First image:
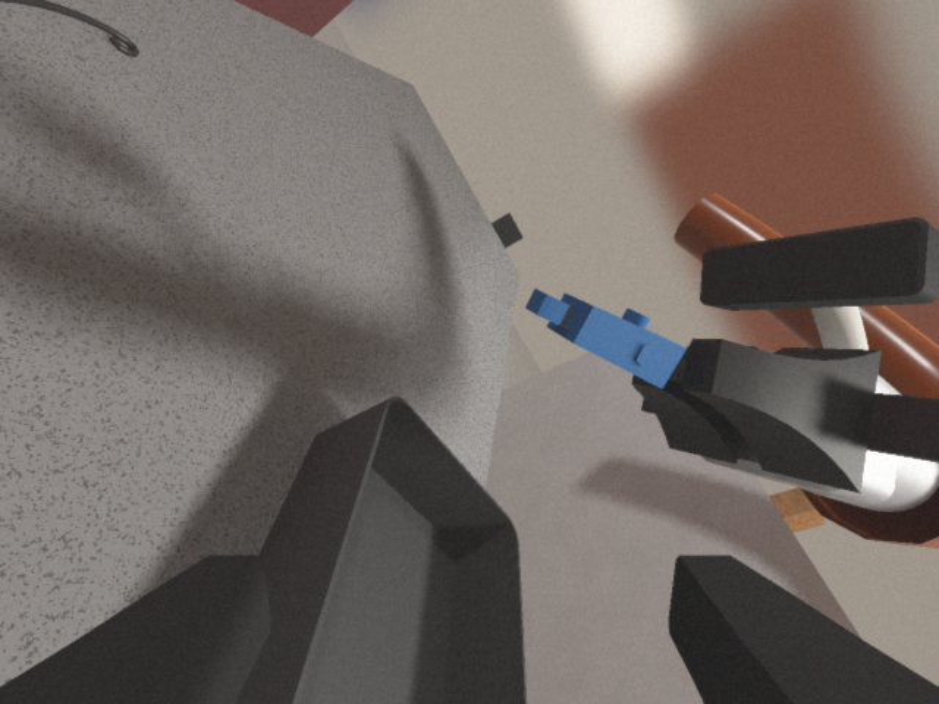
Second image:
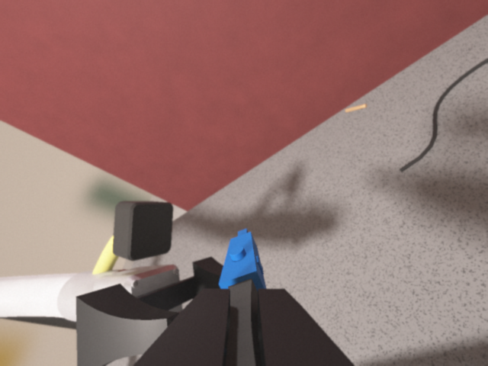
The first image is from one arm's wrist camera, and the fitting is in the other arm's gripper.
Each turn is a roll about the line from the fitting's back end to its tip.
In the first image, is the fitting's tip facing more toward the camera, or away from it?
Toward
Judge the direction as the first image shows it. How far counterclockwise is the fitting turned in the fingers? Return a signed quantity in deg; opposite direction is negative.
-22
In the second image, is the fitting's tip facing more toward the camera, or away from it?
Away
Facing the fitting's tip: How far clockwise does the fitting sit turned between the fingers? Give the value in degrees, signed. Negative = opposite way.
+22
